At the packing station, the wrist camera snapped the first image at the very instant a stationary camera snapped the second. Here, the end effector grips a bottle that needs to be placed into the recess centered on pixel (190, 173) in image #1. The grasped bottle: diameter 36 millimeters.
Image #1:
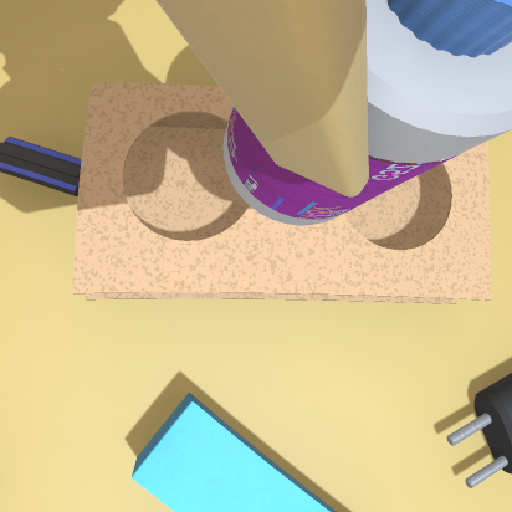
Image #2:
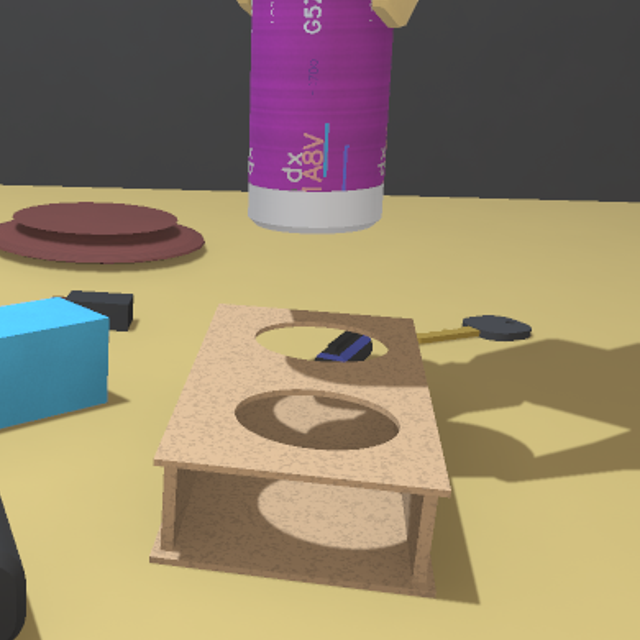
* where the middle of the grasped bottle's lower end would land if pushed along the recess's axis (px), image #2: (301, 363)
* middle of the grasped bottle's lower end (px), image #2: (313, 222)
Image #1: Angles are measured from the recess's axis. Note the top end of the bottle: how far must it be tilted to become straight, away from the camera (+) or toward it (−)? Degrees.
3°
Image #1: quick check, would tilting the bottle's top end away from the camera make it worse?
no
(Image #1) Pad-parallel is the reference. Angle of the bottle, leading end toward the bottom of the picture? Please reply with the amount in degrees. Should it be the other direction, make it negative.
-2
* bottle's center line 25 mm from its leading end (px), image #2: (317, 129)
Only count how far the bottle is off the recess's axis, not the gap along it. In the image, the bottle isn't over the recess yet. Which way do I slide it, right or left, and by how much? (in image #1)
Left, 24 mm
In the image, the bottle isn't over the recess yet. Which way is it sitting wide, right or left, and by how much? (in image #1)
Right, 24 mm
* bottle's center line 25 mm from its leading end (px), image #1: (328, 117)
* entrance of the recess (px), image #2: (321, 340)
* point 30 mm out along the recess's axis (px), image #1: (195, 139)
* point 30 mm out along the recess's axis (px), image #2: (330, 244)
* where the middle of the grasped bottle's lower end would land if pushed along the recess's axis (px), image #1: (268, 194)
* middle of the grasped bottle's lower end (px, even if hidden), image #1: (299, 151)
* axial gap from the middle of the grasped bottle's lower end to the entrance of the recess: 41 mm
